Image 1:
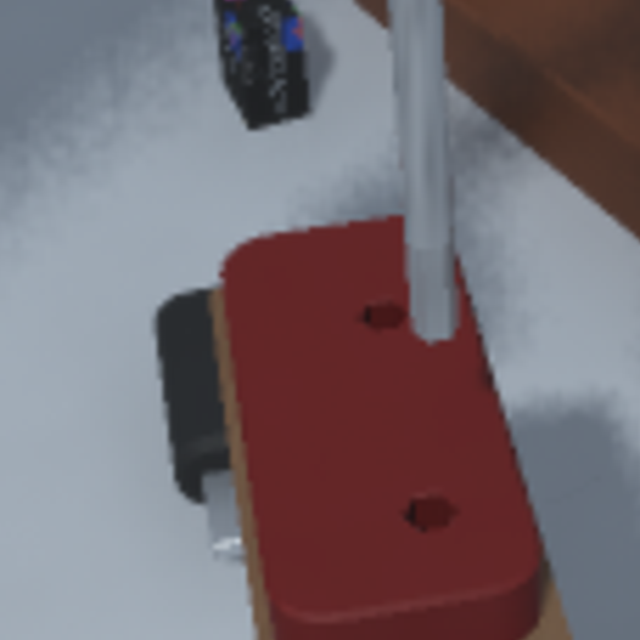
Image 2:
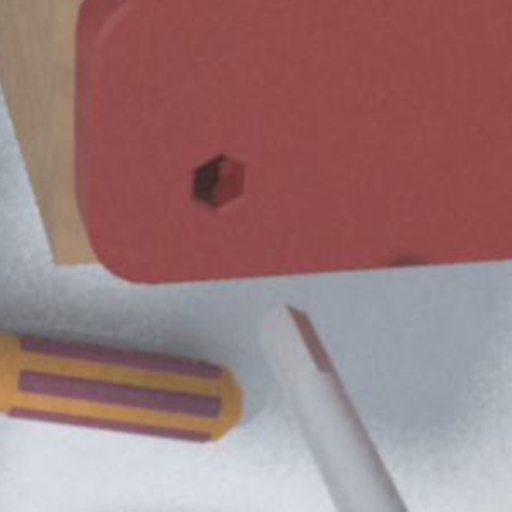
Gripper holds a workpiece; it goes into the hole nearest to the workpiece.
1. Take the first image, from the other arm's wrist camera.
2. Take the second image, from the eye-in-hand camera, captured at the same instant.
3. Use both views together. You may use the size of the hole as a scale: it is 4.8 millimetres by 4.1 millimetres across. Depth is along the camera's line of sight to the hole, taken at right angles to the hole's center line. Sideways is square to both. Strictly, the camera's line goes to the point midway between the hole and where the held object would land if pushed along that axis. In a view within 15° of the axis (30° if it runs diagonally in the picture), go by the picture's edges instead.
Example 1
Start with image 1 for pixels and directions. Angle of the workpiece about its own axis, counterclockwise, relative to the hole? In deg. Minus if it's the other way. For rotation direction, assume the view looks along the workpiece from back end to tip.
1

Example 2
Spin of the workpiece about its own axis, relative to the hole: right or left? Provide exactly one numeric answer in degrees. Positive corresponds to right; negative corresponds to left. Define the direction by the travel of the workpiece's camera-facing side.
1

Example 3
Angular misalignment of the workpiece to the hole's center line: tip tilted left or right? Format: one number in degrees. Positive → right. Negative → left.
0

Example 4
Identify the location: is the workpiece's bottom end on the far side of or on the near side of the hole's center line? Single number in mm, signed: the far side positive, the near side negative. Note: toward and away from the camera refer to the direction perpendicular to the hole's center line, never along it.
0

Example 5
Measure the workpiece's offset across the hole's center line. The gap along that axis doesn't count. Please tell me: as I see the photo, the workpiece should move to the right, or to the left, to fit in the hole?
To the left

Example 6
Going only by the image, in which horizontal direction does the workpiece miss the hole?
Rightward
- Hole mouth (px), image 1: (430, 510)
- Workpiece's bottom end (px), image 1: (435, 329)
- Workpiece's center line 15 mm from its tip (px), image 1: (425, 183)
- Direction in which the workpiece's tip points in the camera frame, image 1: [0.00, 0.75, 0.66]
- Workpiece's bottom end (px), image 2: (282, 325)
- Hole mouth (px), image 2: (220, 183)
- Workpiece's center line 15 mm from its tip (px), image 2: (335, 435)
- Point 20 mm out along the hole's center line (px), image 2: (279, 300)
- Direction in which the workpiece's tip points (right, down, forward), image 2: [-0.11, -0.58, 0.80]
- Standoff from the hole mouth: 21 mm
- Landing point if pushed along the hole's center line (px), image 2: (219, 200)
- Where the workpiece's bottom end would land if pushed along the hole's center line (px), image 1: (446, 507)
